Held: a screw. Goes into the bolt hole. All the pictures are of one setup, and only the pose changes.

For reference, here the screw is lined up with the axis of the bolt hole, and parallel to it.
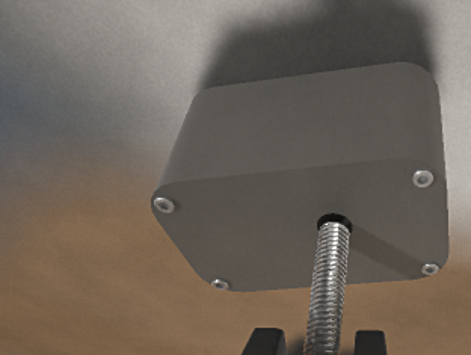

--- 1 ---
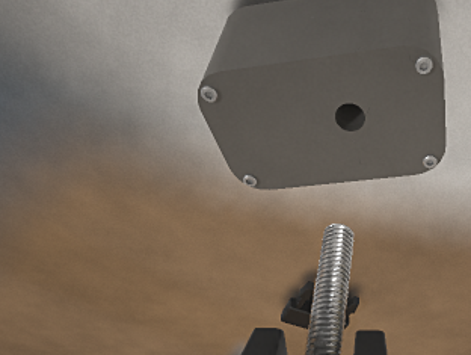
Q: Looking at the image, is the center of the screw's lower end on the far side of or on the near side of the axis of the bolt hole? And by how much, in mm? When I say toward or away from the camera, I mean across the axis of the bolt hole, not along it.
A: far side, 2.0 mm

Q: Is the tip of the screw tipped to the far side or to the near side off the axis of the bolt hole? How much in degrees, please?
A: far side, 1 degree

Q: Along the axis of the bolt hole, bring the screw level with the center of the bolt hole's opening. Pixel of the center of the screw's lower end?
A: (349, 123)

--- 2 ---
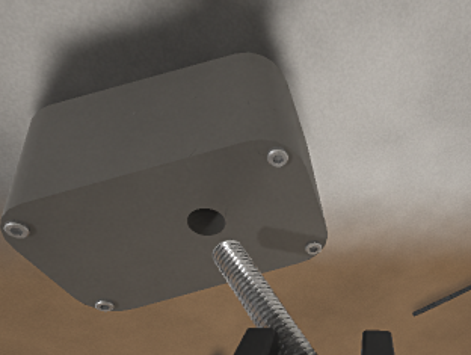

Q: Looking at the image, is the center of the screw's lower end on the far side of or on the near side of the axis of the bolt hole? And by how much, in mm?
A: far side, 0.4 mm

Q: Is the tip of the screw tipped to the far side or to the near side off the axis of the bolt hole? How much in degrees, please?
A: far side, 6 degrees

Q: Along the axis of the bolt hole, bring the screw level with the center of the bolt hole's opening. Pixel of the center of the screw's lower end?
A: (225, 224)

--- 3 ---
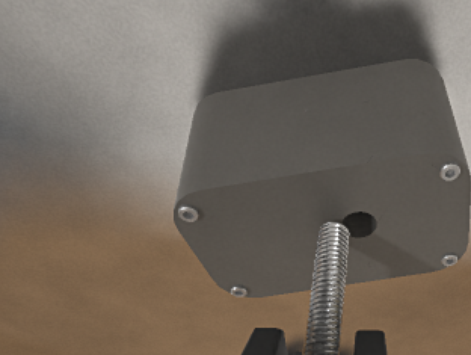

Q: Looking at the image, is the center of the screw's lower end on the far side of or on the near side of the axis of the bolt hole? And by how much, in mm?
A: near side, 0.6 mm

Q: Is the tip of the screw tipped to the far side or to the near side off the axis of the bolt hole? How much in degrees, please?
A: 0 degrees

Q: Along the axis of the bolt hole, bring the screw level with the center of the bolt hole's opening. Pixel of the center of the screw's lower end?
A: (333, 224)

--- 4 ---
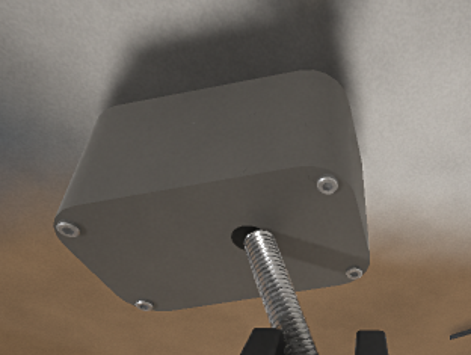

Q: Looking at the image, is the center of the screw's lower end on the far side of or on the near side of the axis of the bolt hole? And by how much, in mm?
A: near side, 1.0 mm

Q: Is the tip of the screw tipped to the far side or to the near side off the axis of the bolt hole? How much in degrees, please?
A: far side, 6 degrees

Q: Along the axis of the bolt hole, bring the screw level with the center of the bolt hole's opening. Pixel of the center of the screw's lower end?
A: (259, 237)

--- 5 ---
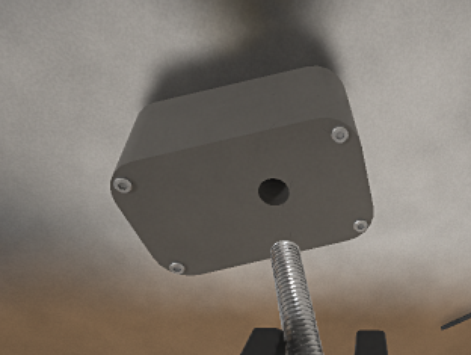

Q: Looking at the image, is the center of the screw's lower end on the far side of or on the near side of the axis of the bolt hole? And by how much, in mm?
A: near side, 0.4 mm

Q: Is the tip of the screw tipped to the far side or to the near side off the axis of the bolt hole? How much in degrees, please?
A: far side, 1 degree

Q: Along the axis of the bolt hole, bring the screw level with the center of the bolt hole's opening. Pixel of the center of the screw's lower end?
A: (282, 191)

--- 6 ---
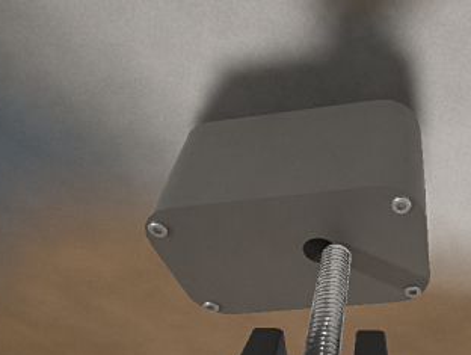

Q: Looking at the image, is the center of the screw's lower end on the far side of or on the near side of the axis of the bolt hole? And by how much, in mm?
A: near side, 1.1 mm

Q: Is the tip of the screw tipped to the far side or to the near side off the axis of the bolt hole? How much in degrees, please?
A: far side, 8 degrees

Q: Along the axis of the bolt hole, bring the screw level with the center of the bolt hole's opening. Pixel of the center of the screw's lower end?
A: (337, 250)

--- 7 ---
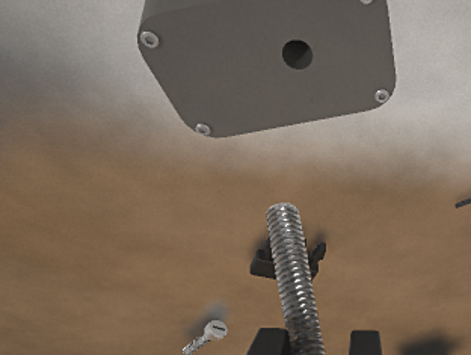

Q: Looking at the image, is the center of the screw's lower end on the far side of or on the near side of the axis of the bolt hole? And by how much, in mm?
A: near side, 1.9 mm

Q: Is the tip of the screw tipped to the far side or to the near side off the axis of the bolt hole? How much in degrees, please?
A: near side, 6 degrees

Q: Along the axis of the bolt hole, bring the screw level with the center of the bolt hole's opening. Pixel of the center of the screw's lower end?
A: (283, 47)
